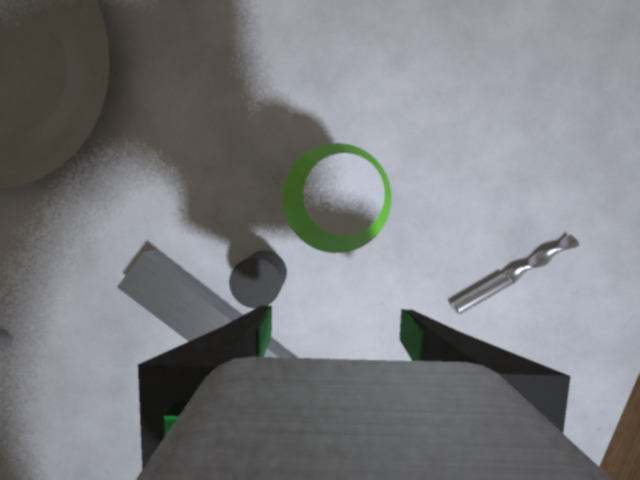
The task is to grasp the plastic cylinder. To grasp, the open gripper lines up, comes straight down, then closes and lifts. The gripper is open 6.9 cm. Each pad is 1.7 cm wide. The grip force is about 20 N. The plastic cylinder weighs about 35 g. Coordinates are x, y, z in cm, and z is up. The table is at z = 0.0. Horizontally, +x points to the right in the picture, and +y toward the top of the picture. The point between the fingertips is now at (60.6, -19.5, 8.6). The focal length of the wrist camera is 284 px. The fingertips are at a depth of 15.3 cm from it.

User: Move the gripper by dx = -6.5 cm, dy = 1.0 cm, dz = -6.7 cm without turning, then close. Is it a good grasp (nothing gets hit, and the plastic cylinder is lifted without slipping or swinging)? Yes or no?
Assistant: Yes

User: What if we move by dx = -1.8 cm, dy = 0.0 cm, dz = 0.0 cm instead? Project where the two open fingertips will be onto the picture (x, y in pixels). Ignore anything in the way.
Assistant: (238, 320) and (366, 324)

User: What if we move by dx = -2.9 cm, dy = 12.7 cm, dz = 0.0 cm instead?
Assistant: (208, 71) and (348, 75)

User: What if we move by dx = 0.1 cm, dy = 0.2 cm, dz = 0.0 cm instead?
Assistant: (273, 317) and (401, 321)

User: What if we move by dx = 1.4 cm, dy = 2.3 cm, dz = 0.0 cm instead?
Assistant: (298, 278) and (428, 282)
